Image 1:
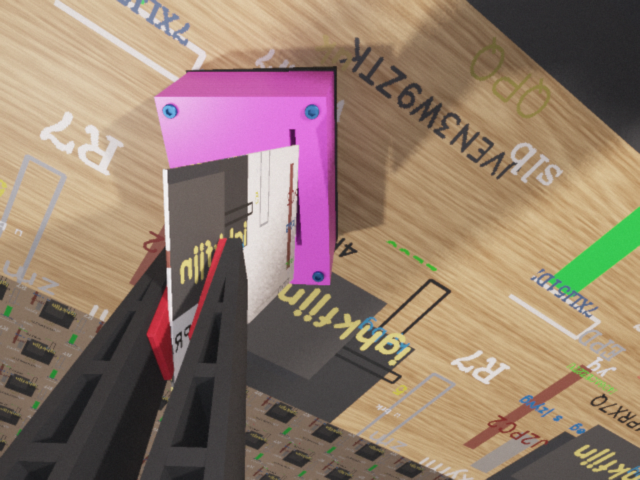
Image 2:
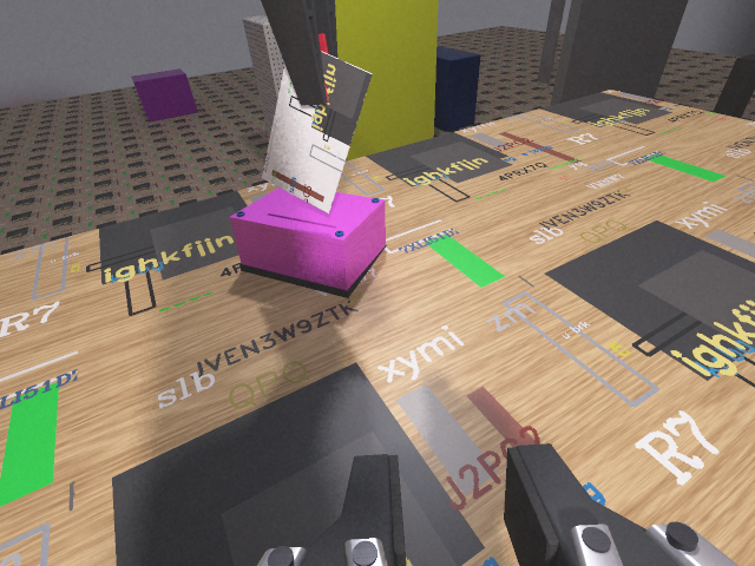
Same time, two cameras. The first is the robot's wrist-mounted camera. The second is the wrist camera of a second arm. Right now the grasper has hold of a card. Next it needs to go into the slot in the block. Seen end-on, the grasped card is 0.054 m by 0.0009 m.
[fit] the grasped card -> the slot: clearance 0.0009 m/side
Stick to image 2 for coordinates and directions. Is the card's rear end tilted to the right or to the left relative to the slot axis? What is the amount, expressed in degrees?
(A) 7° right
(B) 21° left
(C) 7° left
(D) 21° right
D
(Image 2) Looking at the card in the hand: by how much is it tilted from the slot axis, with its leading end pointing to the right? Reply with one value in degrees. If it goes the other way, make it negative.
-21
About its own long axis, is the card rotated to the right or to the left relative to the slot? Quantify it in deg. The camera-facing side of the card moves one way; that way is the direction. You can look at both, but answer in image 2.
Left, 1°
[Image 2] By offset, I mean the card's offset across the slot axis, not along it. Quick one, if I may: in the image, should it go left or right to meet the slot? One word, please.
right
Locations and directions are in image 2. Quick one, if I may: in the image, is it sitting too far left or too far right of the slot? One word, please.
left
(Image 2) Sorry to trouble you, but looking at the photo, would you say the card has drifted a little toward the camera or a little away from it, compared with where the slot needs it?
toward
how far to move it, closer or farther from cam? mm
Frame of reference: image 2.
farther, 2 mm
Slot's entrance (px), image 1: [295, 191]
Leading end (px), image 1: [295, 214]
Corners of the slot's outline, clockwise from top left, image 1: [288, 128], [295, 129], [302, 245], [296, 245]
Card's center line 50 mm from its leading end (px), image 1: [239, 248]
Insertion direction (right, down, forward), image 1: [0.10, -0.55, 0.83]
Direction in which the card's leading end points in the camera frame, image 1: [0.28, -0.25, 0.93]
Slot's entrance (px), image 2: [300, 220]
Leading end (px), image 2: [294, 195]
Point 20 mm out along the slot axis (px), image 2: [296, 193]
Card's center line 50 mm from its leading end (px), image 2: [314, 120]
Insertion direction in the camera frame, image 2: [0.02, 0.82, 0.57]
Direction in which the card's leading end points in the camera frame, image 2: [-0.33, 0.80, 0.51]
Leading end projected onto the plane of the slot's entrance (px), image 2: [298, 222]
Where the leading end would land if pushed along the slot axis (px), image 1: [301, 192]
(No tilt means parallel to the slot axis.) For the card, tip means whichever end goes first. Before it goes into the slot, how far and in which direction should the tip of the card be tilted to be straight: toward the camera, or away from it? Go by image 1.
14° toward the camera
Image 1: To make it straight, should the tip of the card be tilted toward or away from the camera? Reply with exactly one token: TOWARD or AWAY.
TOWARD
